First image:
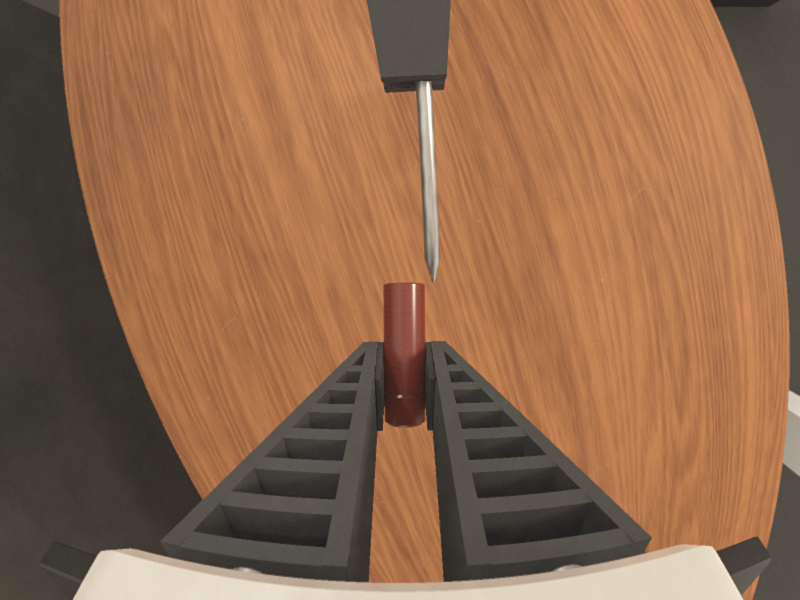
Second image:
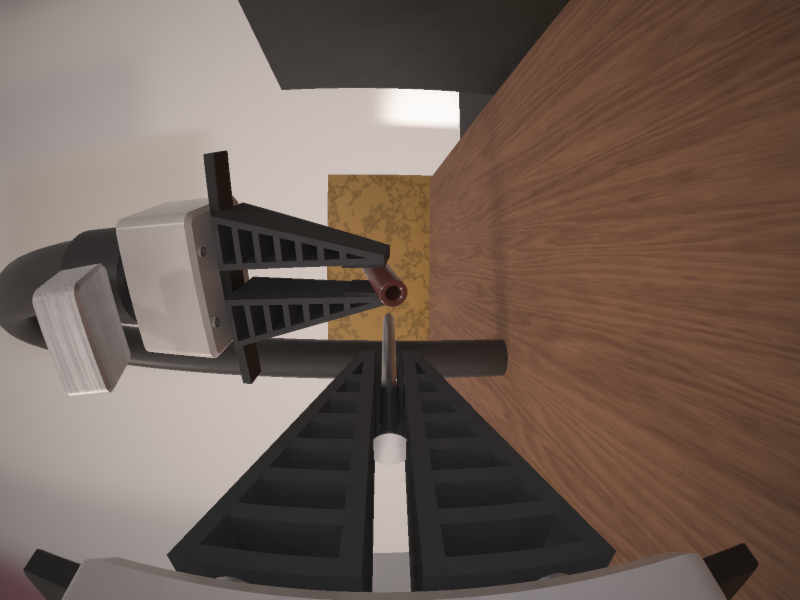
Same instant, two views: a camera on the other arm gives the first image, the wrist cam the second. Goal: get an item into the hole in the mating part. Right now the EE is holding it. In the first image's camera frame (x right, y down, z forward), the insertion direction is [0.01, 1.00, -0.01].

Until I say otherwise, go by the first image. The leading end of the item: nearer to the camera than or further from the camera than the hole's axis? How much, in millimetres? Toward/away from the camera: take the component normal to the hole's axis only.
2 mm nearer

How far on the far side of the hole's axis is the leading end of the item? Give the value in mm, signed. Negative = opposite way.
-2

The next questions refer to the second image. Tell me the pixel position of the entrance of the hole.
[393, 293]

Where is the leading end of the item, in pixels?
[388, 313]

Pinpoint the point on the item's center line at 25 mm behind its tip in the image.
[388, 341]

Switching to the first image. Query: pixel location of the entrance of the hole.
[404, 283]

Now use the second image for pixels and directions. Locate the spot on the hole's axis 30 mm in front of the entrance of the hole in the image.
[417, 327]

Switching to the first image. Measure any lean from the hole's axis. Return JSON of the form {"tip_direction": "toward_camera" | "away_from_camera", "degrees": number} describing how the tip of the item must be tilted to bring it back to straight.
{"tip_direction": "toward_camera", "degrees": 14}

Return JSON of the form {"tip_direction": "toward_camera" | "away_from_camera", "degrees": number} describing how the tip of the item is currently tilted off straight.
{"tip_direction": "away_from_camera", "degrees": 14}

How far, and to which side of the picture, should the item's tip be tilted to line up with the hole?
2° to the left

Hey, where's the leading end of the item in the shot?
[433, 282]

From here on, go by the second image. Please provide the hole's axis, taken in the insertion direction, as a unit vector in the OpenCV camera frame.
[-0.26, -0.37, 0.89]

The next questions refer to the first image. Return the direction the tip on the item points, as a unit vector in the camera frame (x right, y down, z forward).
[0.05, 0.97, 0.22]

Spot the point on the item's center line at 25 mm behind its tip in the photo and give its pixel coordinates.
[429, 185]

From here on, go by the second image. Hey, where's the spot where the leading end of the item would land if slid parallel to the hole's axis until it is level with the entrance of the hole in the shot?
[388, 312]

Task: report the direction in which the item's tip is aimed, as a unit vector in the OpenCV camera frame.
[-0.03, -0.35, 0.94]

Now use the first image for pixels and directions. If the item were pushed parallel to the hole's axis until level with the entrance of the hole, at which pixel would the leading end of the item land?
[433, 283]

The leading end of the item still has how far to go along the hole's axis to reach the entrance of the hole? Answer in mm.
0 mm

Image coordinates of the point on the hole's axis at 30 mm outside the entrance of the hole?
[403, 175]

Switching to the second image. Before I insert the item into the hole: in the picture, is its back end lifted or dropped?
Lifted
